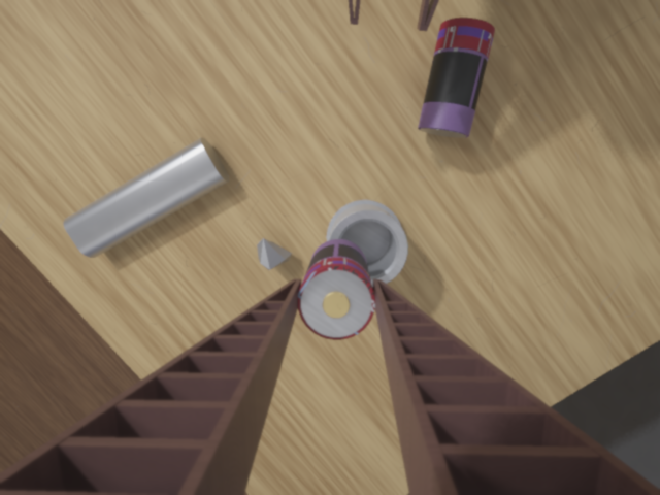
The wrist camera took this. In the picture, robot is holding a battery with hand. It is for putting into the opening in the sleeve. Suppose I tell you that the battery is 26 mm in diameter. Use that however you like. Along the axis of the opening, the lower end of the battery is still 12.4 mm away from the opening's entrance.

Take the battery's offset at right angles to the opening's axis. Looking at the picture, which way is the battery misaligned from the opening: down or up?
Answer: Down

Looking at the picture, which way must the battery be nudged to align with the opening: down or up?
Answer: Up

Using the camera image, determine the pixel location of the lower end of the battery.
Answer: (338, 266)

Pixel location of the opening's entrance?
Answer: (367, 249)

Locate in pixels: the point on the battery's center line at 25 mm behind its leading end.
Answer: (337, 282)

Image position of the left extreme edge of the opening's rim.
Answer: (339, 249)

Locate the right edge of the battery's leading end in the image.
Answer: (366, 266)

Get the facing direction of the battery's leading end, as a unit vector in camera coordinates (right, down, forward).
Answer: [0.04, -0.20, 0.98]

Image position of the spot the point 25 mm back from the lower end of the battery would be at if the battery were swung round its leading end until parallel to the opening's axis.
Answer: (337, 282)

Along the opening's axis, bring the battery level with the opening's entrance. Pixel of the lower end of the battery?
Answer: (339, 260)
